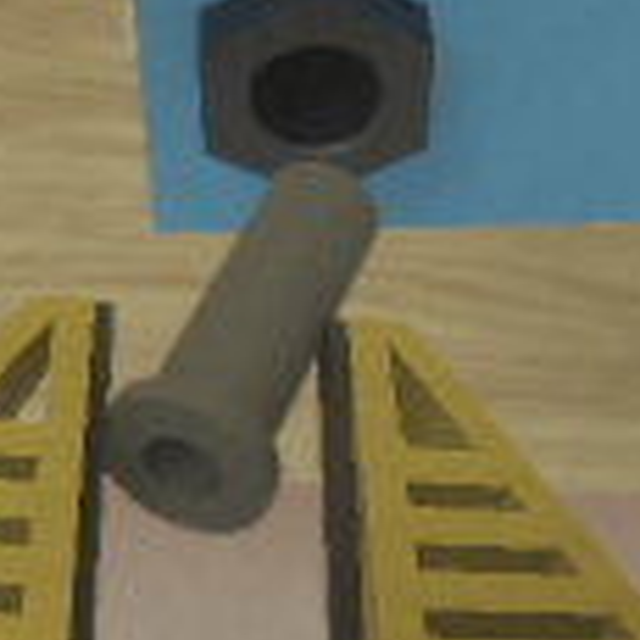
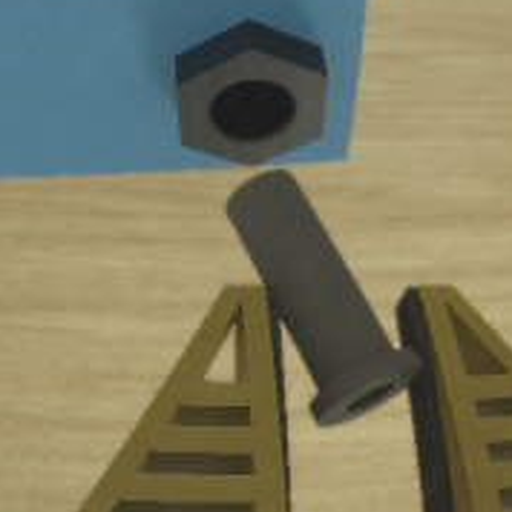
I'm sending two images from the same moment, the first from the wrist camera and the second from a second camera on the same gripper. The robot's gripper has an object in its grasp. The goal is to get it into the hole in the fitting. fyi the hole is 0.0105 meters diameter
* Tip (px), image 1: (322, 210)
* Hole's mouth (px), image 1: (316, 101)
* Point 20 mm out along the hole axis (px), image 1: (326, 287)
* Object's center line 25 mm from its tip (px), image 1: (190, 452)
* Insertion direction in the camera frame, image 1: [0.00, -0.71, 0.71]
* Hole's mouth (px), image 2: (252, 112)
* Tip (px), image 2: (260, 195)
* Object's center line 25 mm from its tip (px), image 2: (364, 385)
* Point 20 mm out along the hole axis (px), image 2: (265, 248)
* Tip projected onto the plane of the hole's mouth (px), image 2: (252, 114)
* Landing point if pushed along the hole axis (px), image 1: (316, 99)
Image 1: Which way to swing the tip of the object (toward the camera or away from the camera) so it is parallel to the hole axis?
Toward
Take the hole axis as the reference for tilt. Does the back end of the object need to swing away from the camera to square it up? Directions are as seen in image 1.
Yes
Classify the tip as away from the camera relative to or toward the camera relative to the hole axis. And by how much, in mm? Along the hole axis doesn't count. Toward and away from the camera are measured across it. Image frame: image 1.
0 mm
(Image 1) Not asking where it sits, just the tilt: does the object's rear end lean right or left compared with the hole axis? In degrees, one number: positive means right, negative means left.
-21
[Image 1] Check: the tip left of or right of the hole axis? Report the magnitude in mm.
0 mm
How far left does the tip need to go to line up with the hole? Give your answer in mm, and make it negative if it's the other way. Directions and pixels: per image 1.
0
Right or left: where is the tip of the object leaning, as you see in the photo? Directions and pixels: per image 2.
left
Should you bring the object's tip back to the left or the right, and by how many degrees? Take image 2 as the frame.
The right, 21°
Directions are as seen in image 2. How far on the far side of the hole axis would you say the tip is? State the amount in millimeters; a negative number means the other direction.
0
